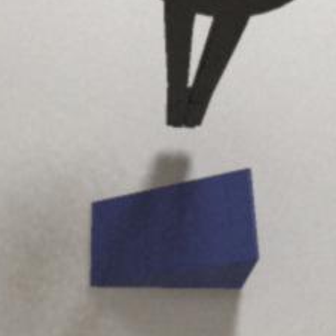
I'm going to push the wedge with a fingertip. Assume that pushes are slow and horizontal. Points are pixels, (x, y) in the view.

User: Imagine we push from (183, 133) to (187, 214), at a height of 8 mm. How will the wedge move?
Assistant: It slides along with almost no turn.

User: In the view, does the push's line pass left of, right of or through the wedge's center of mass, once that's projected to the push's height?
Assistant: Through it

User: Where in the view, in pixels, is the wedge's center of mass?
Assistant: (189, 234)
